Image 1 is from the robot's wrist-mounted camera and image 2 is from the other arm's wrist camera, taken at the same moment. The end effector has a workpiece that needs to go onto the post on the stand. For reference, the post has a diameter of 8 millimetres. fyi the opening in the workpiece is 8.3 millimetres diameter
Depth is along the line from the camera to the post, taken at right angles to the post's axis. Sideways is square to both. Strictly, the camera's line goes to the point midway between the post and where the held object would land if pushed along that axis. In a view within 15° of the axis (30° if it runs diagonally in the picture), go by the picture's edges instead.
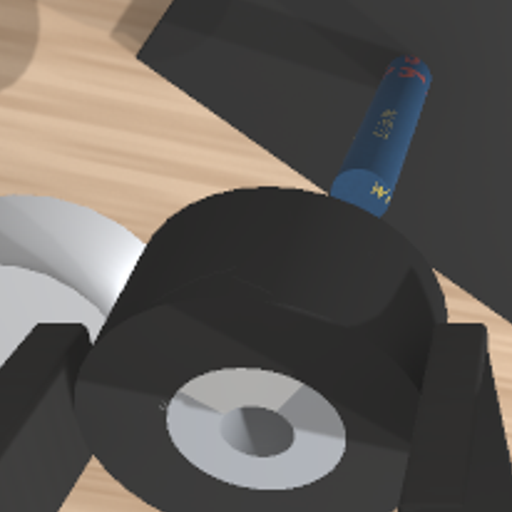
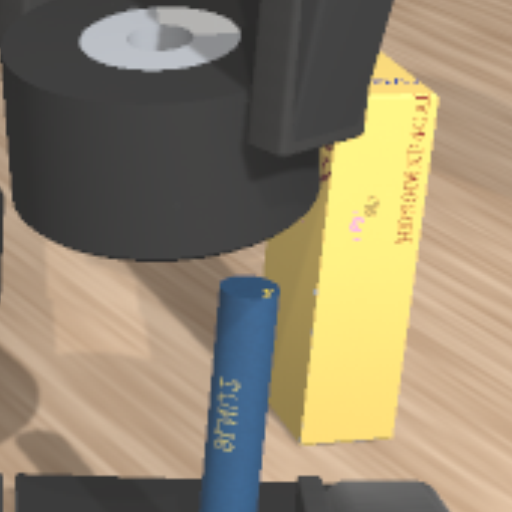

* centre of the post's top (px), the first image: (360, 195)
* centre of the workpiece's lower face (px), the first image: (295, 310)
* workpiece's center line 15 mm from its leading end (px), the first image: (269, 393)
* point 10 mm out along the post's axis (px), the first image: (346, 229)
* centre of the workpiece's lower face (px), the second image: (165, 191)
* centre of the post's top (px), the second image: (249, 287)
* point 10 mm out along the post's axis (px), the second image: (256, 216)
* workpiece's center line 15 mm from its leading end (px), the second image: (161, 83)
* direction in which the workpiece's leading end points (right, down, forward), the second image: [0.06, 0.83, 0.56]
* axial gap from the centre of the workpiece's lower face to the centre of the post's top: 13.4 mm
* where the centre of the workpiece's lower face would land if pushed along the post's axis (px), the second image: (158, 287)
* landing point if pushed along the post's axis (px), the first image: (317, 260)
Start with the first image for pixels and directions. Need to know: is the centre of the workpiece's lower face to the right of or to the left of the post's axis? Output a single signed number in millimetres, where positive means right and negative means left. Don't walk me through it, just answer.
-2.0
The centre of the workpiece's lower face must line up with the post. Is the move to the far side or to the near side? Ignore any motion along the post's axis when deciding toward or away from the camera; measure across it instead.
near side
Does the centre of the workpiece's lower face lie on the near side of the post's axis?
no
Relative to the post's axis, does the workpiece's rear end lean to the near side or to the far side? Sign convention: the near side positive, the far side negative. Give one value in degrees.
-8
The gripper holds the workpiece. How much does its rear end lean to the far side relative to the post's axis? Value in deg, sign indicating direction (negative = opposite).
8
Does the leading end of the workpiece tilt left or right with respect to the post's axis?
left
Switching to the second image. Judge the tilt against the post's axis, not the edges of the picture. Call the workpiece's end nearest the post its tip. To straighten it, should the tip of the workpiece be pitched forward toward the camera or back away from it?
The tip should be pitched forward toward the camera.
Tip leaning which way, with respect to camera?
Away from the camera.
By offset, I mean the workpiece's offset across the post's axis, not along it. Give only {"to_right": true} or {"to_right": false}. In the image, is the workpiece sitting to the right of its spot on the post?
{"to_right": false}
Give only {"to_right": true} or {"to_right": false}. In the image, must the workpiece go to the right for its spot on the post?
{"to_right": true}
